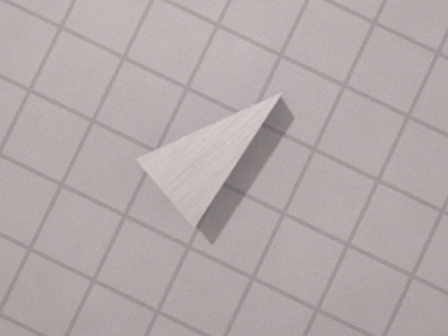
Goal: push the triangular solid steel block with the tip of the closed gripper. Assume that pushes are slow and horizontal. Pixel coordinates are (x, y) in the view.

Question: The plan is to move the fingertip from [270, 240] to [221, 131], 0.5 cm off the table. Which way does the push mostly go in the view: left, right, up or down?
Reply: up

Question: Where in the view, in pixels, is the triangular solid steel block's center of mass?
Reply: [205, 157]

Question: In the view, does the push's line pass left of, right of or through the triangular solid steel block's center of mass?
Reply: Right of it

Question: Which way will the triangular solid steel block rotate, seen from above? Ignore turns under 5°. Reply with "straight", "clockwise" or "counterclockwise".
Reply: counterclockwise
